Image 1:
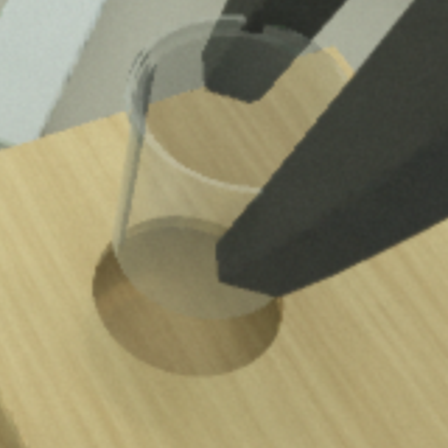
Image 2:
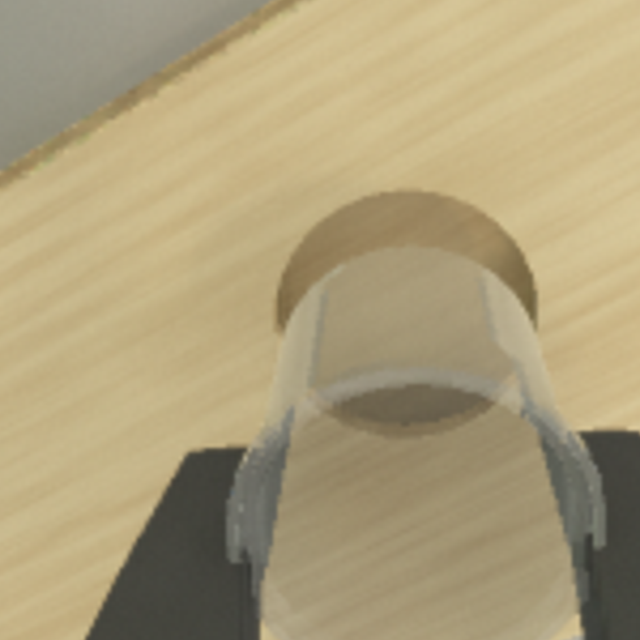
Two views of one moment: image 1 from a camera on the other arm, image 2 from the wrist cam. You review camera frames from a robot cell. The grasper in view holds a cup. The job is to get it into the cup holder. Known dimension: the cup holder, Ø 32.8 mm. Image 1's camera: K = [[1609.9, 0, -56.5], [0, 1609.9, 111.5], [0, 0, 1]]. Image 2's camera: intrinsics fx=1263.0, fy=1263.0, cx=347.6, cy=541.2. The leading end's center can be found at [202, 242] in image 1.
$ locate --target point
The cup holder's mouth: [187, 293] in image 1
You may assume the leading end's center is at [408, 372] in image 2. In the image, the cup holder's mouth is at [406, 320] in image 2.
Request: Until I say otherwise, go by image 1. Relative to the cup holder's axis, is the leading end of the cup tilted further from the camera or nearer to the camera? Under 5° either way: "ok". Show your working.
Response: If it were straight, the cup would be seen about 37° from end-on
It's seen about 37° from end-on
Its back end leans 37 - 37 = 0°
Answer: ok
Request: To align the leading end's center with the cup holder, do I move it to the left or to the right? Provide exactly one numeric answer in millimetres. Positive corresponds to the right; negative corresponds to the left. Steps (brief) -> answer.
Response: Leading end at [202, 242], cup holder at [187, 293]
Gap along the axis ≈ 15.1 mm
Pushed straight in, it lands at [187, 293]
Its miss has a component of 0.0 px to the right
Scale that way ≈ 5.93 px/mm
Offset = 0.0 / 5.93 = 0.0 mm
Answer: 0.0
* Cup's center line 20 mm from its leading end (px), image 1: [223, 167]
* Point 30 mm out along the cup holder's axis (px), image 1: [218, 187]
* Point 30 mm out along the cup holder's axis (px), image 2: [411, 432]
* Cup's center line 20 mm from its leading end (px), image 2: [411, 455]
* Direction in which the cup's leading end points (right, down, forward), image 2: [0.02, -0.54, 0.84]
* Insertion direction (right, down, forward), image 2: [0.02, -0.54, 0.84]
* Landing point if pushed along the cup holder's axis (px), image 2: [406, 320]
